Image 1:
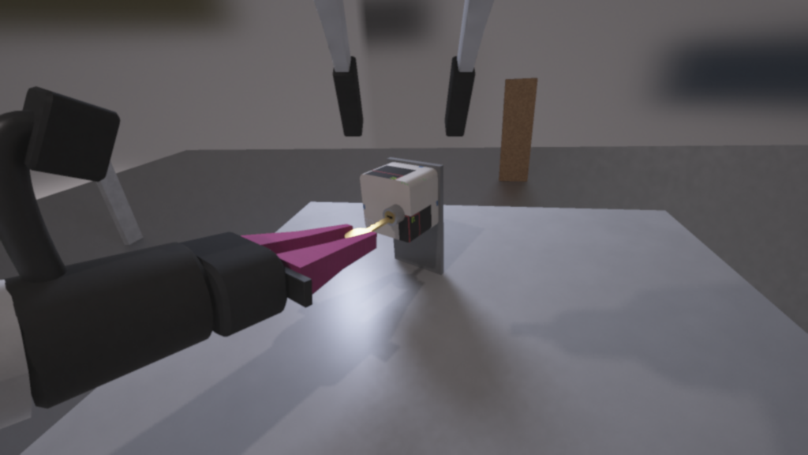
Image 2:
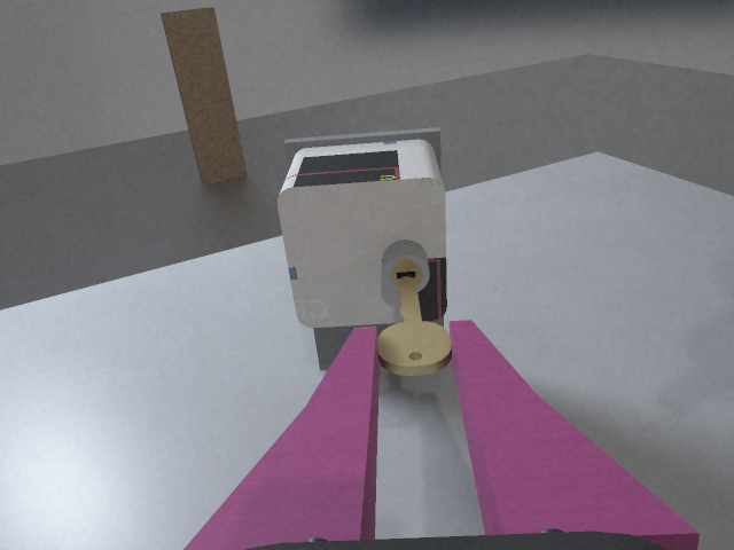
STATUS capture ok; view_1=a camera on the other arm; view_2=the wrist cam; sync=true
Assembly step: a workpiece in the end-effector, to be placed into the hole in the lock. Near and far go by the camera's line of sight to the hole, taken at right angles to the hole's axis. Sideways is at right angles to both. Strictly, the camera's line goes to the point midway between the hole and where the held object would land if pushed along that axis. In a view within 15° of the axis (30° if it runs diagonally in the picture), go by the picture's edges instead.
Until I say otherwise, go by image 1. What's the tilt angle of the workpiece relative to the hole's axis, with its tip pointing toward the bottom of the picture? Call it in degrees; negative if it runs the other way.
-1
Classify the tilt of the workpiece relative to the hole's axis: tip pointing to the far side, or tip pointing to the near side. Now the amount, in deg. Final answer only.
Far side, 1°
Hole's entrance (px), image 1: (389, 217)
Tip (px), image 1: (388, 218)
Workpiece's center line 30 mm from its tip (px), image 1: (367, 231)
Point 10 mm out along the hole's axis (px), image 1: (382, 221)
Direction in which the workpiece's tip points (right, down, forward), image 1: [0.59, -0.38, 0.71]
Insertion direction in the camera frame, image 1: [0.61, -0.38, 0.70]
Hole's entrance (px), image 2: (406, 275)
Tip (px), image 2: (406, 279)
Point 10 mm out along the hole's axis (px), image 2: (407, 288)
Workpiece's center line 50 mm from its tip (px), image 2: (416, 363)
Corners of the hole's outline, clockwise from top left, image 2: (396, 272), (415, 271), (415, 277), (396, 278)
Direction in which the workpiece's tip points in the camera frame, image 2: [0.00, -0.50, 0.87]
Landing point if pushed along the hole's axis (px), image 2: (406, 277)
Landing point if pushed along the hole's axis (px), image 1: (389, 218)
